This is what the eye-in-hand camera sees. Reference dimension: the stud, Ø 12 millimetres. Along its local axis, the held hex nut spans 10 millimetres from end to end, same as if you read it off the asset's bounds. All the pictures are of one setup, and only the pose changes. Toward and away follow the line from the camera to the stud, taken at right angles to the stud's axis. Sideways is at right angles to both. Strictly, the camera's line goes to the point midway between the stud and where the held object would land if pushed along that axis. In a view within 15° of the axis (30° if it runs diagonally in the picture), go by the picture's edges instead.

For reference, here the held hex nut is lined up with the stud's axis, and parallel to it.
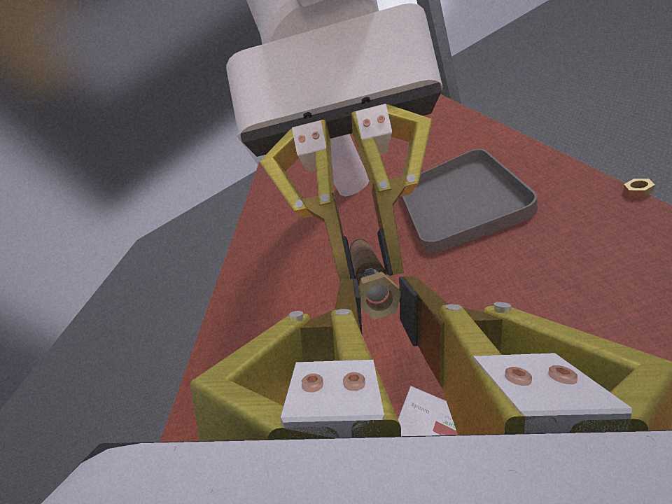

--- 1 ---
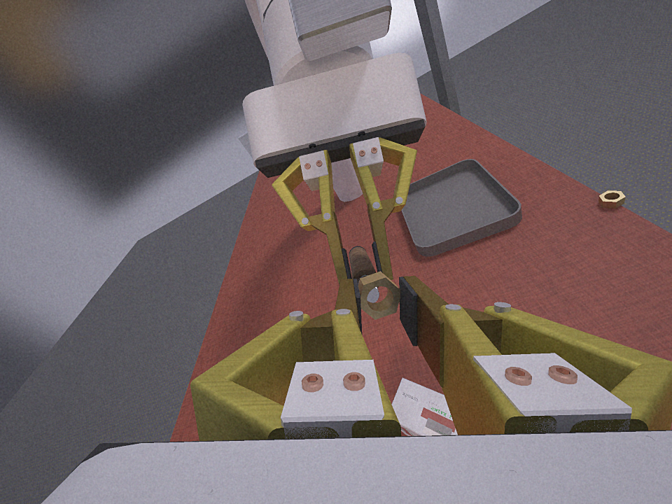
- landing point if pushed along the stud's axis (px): (369,276)

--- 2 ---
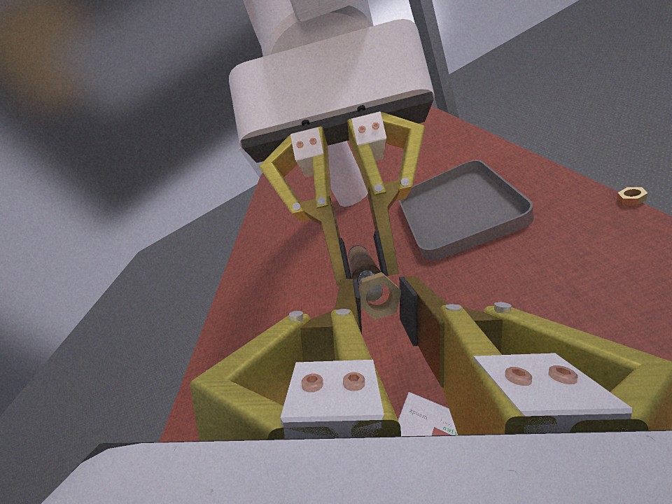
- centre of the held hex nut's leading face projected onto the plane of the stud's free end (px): (376,291)

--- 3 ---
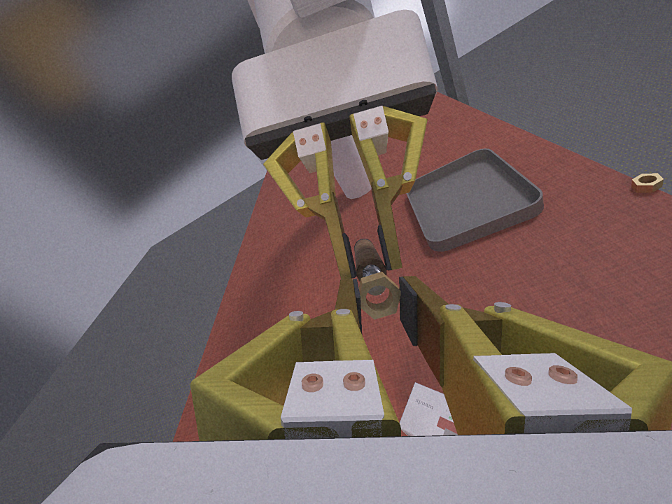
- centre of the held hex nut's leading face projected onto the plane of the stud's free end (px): (375,288)

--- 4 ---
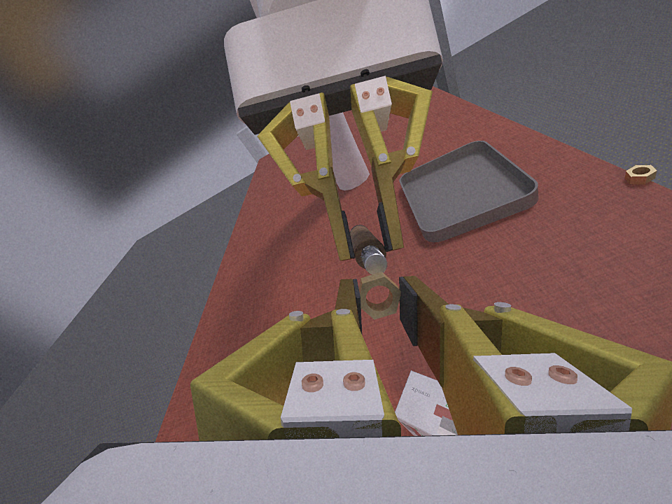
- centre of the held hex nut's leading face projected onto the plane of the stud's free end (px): (376,291)

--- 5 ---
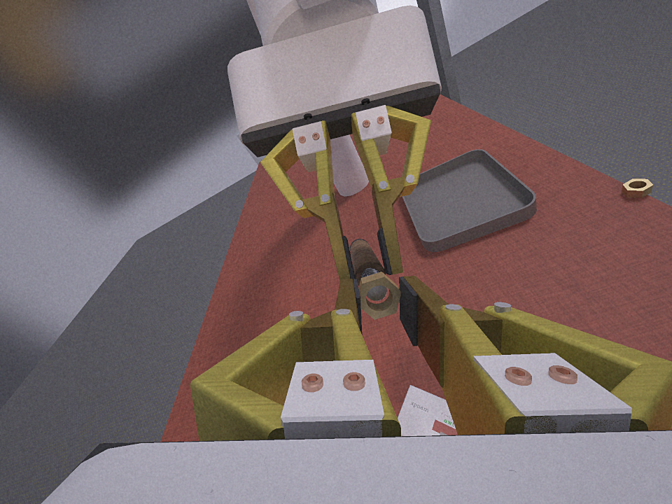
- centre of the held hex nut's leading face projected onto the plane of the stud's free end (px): (376,290)

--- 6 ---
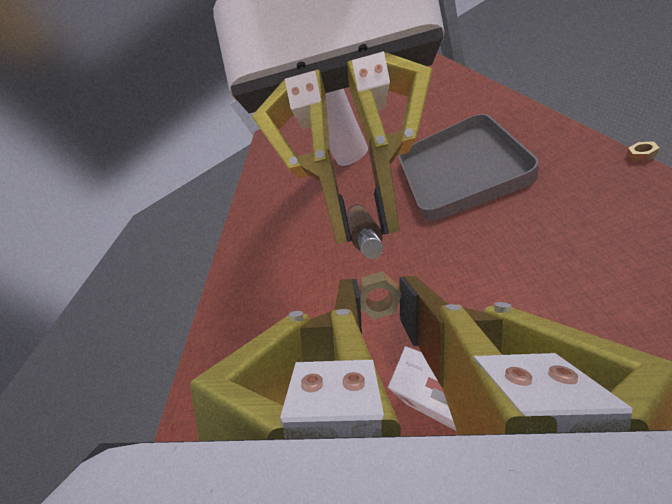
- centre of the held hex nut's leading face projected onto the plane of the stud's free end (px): (375,285)

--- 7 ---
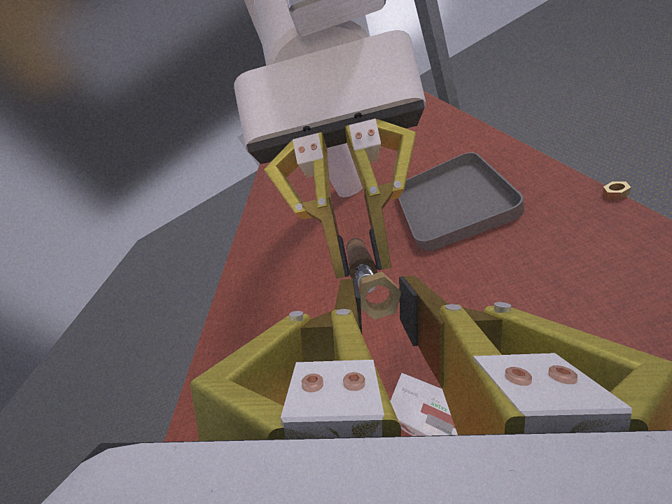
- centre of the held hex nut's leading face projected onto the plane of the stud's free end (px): (372,280)
